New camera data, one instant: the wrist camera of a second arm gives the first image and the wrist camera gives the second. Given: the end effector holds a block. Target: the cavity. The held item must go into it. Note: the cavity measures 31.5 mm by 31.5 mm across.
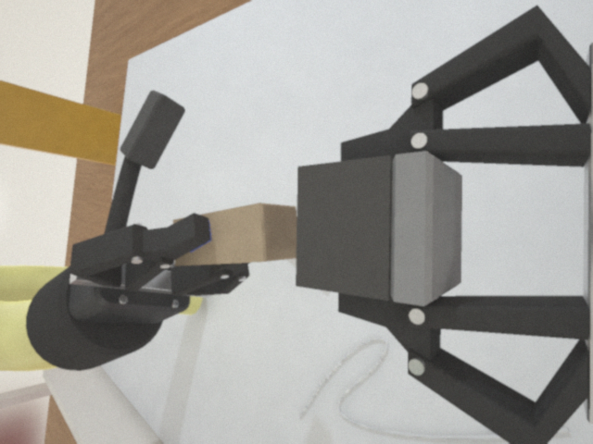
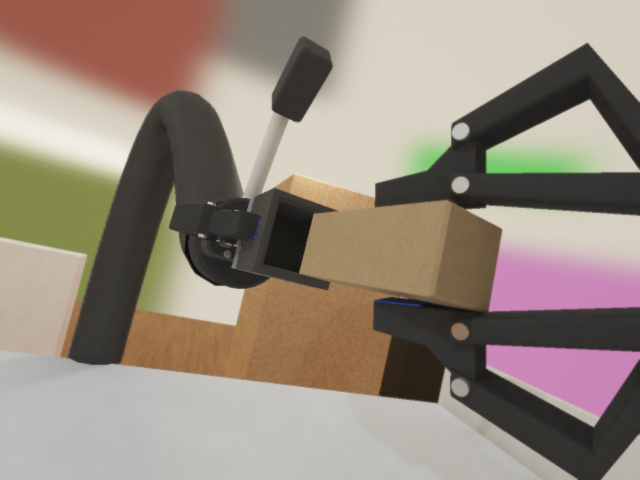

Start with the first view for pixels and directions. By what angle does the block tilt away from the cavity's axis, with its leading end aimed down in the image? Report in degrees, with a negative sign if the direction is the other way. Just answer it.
-6
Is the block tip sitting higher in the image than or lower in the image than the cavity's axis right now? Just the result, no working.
Lower
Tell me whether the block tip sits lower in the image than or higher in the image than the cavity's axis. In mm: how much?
Lower, 3 mm
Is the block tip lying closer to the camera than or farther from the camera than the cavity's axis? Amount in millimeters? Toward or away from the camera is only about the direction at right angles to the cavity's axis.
Farther, 5 mm
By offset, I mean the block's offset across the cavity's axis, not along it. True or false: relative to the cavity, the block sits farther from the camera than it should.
True
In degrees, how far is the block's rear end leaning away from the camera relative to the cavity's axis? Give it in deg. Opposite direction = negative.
0
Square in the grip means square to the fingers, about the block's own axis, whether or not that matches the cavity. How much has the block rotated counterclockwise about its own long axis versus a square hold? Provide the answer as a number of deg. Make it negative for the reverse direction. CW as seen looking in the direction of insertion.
-13
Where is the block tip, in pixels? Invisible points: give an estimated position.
[282, 231]
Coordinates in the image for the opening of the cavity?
[327, 226]
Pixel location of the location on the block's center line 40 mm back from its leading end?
[223, 238]
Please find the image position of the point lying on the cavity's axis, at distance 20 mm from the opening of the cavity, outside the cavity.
[287, 226]
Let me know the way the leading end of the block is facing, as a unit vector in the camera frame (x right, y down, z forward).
[0.79, -0.11, -0.61]
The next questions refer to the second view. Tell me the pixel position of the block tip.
[330, 251]
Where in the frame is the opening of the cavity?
[302, 240]
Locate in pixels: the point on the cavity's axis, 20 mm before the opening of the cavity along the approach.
[320, 239]
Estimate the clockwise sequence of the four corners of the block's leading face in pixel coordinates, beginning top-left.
[314, 216], [356, 232], [345, 283], [300, 271]
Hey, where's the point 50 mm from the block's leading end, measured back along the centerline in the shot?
[420, 256]
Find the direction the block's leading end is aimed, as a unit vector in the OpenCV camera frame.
[-0.53, -0.01, 0.85]
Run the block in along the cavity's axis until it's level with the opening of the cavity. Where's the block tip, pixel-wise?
[304, 251]
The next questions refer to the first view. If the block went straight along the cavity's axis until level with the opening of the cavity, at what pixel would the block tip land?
[333, 233]
